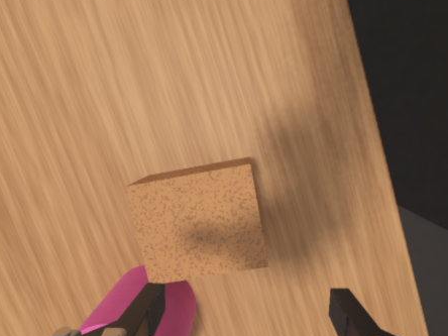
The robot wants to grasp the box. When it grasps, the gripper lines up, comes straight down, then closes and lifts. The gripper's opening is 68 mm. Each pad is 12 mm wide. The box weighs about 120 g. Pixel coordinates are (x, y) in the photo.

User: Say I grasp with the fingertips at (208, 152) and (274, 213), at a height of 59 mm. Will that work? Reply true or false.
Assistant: false
